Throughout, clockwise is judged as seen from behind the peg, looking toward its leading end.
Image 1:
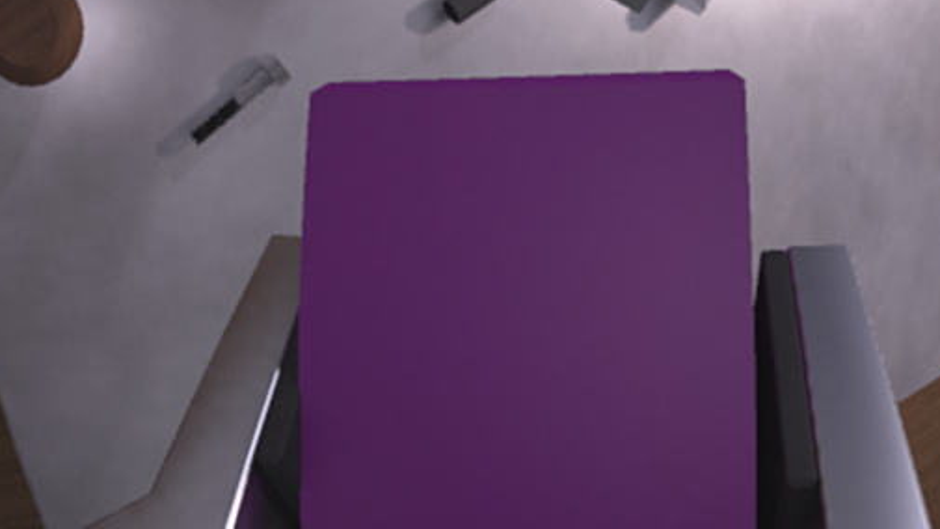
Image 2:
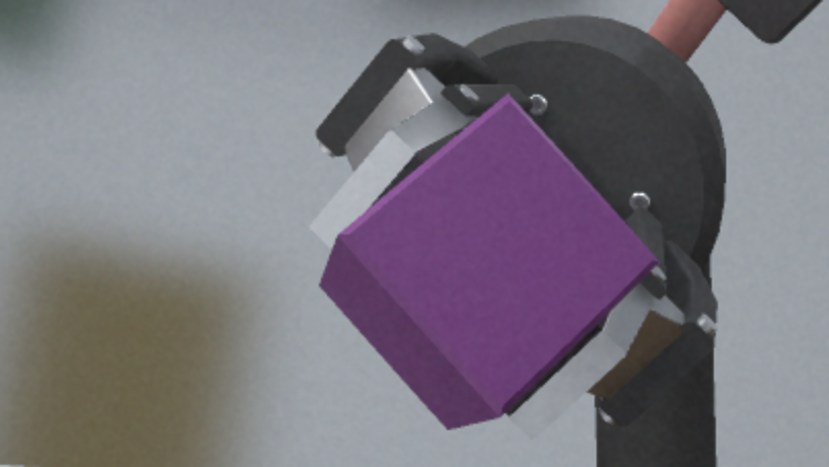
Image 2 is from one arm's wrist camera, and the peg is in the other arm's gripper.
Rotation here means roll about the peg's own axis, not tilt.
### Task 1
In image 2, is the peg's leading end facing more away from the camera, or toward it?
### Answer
toward
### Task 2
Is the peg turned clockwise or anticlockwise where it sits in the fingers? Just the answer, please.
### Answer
anticlockwise
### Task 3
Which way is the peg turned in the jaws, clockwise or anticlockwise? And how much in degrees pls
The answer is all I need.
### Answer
4° anticlockwise
